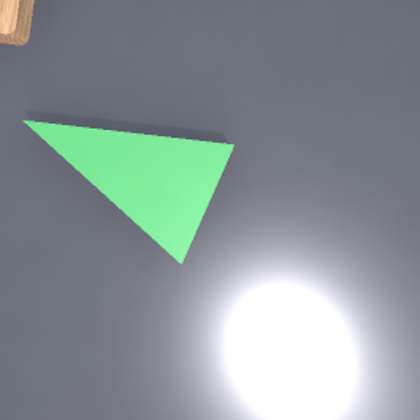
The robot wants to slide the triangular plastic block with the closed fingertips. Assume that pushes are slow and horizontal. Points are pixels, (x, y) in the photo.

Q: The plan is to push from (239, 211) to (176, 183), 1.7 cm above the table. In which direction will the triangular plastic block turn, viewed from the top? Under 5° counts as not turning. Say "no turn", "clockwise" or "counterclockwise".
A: no turn
